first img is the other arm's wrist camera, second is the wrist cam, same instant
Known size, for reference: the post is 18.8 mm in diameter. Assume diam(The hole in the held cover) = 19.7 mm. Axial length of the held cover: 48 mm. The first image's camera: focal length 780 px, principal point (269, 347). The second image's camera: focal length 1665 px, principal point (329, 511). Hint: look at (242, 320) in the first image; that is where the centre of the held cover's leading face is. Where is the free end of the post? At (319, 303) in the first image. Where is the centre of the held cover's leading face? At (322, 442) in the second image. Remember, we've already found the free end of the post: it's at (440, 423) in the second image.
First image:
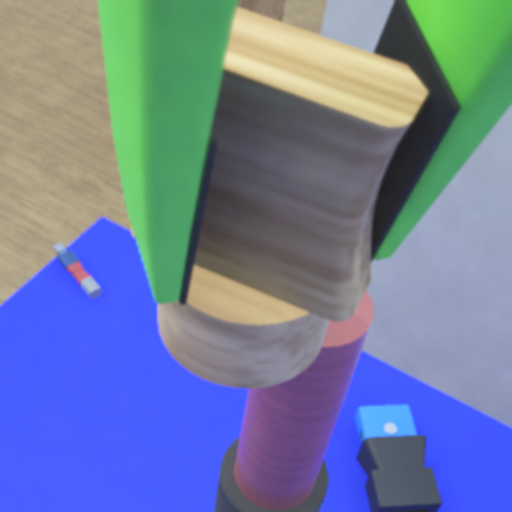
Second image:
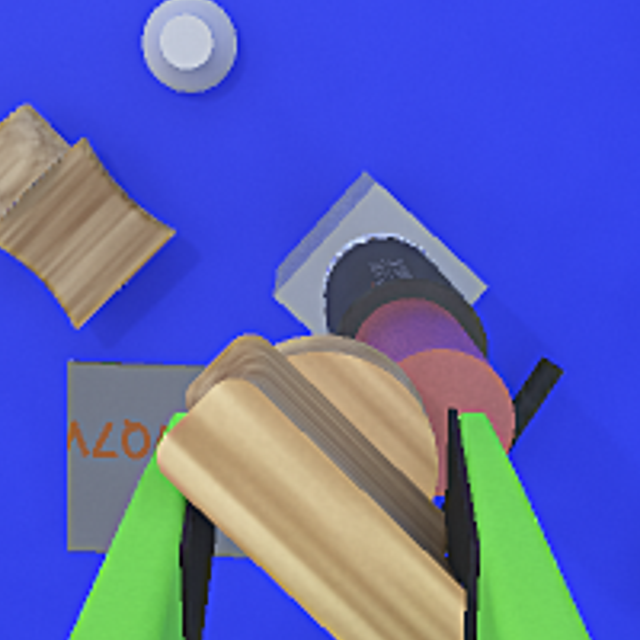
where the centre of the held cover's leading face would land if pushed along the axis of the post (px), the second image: (321, 438)
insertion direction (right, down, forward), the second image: [-0.02, -0.23, 0.97]
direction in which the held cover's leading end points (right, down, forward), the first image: [-0.11, 0.61, 0.78]
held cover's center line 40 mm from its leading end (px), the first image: (269, 109)
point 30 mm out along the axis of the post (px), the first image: (356, 162)
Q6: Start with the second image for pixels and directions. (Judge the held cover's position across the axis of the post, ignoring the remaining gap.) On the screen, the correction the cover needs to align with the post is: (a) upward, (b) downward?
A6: (a) upward
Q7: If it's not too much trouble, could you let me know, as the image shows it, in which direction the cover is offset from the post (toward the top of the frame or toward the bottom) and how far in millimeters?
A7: Toward the bottom of the frame, 1.9 mm
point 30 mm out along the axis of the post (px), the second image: (462, 473)
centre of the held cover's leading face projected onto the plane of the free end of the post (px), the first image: (241, 329)
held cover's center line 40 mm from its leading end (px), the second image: (320, 518)
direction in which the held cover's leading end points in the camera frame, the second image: [0.00, -0.23, 0.97]
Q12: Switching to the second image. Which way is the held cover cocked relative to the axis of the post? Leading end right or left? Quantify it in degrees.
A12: right, 1 degree
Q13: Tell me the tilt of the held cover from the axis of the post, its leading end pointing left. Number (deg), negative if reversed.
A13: -1
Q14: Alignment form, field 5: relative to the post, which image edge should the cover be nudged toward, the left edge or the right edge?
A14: Right edge
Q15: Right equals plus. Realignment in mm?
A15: 14.9 mm
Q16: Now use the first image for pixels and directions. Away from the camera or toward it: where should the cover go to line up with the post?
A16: Away from it
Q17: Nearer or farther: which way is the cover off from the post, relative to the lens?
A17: Nearer
